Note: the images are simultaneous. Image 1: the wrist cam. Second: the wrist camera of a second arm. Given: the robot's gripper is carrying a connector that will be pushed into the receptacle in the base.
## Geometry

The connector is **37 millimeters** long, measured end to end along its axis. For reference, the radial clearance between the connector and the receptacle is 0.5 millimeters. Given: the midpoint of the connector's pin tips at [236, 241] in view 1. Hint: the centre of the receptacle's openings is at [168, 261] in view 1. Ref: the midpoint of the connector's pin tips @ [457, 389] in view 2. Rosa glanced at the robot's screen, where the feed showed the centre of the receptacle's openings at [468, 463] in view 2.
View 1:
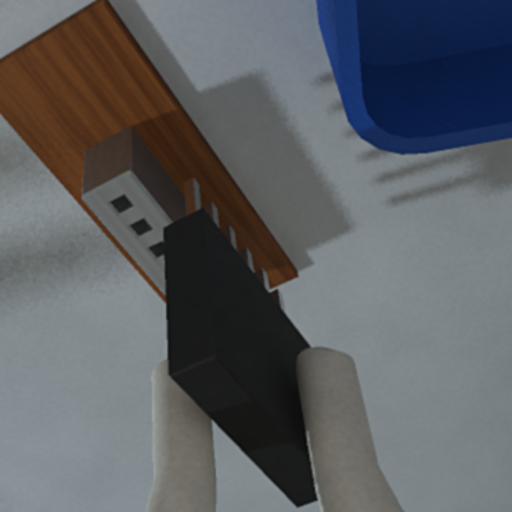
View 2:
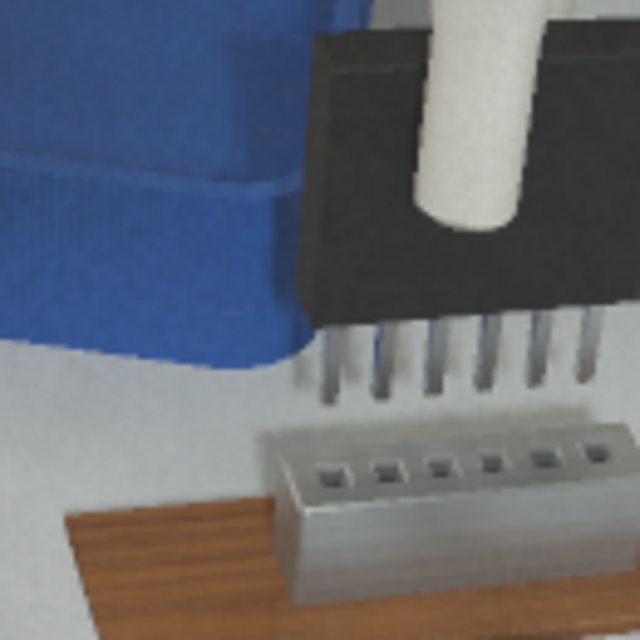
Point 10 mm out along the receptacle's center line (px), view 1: [170, 307]
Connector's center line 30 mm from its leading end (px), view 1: [255, 396]
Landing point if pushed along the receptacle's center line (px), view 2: [456, 390]
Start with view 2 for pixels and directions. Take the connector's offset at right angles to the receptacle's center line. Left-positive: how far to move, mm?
-2.0 mm
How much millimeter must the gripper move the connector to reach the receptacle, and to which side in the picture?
2.0 mm to the right
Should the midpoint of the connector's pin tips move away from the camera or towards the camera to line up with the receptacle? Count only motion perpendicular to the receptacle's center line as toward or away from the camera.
Towards
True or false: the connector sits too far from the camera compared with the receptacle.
True
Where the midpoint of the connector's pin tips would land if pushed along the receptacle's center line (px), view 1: [235, 240]
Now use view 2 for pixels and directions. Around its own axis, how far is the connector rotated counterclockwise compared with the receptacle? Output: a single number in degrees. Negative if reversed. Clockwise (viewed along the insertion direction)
1
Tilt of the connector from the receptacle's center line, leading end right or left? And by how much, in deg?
0°
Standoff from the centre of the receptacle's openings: 0.2 mm
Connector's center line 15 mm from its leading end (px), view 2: [474, 256]
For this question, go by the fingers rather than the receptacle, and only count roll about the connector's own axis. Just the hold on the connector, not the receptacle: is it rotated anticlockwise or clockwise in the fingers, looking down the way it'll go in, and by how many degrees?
Anticlockwise, 30°
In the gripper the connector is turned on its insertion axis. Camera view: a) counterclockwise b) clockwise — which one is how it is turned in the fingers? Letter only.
a
